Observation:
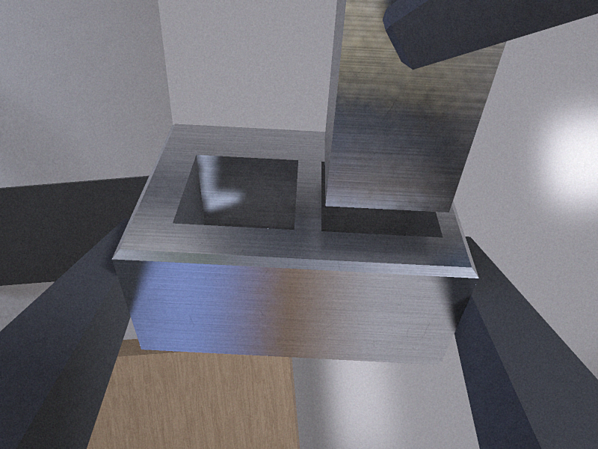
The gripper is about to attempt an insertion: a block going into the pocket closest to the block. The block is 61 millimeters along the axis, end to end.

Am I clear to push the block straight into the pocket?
Yes. It's lined up and straight, so slide it straight in.
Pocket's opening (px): (376, 196)
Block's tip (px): (381, 173)
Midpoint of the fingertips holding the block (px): (382, 7)
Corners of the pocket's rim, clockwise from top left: (321, 161), (423, 166), (442, 237), (321, 231)
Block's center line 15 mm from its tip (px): (393, 112)
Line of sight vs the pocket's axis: 52 degrees
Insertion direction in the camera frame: [-0.04, 0.74, 0.67]
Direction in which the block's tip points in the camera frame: [-0.04, 0.74, 0.67]
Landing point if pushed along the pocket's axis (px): (376, 196)
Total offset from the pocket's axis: 0.0 mm
